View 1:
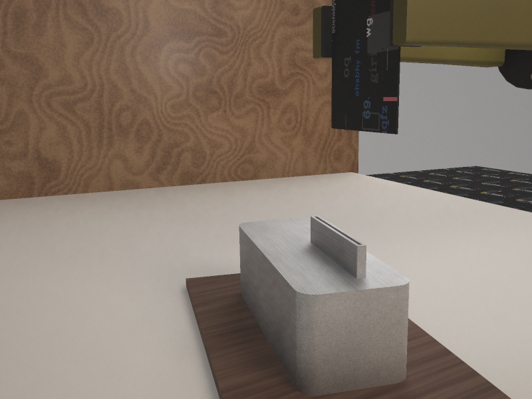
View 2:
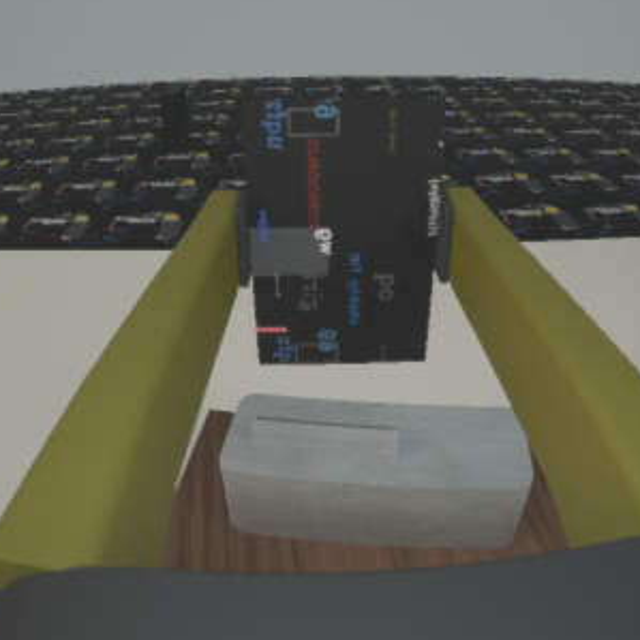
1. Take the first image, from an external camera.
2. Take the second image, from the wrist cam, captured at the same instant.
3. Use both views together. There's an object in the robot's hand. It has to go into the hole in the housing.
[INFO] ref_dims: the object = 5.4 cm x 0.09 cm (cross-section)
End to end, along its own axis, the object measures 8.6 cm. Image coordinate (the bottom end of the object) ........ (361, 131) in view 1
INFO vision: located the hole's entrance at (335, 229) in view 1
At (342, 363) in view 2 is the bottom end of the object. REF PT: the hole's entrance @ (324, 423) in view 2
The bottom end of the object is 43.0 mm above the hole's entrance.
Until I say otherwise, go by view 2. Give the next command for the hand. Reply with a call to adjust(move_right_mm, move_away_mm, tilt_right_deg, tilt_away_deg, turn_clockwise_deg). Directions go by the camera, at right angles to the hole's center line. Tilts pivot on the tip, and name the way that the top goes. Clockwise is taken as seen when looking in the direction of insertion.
adjust(-6.2, 16.1, 0, 0, 8)
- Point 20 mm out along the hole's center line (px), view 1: (335, 185)
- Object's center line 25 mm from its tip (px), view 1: (362, 74)
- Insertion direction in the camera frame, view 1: [0.02, 0.98, 0.19]
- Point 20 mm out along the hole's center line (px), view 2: (324, 385)
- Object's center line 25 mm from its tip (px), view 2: (343, 298)
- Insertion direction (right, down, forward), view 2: [0.01, 0.92, 0.39]
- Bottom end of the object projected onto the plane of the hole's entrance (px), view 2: (341, 453)
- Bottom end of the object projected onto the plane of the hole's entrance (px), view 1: (359, 222)

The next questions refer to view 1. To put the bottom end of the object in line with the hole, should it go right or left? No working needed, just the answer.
Left

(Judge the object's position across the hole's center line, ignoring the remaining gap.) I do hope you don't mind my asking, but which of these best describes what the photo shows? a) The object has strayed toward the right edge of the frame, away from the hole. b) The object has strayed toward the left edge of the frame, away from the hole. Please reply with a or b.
a

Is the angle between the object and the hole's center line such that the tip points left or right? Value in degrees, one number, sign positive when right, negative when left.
0

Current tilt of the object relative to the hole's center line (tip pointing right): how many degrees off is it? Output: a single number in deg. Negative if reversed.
0
